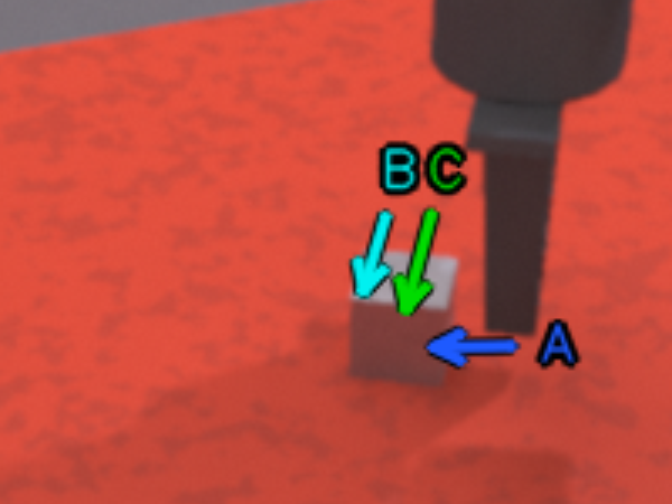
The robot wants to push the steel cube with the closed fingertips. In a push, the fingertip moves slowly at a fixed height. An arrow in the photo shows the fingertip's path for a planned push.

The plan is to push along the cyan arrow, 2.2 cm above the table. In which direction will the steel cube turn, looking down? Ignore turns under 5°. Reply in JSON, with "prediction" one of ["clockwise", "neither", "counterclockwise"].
{"prediction": "counterclockwise"}
